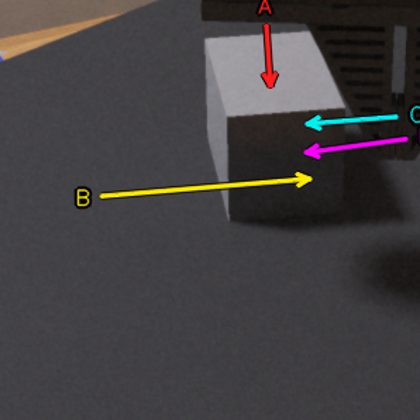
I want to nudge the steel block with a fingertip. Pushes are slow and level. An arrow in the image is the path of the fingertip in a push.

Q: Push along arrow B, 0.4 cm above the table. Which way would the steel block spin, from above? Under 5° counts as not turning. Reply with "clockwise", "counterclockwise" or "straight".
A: counterclockwise
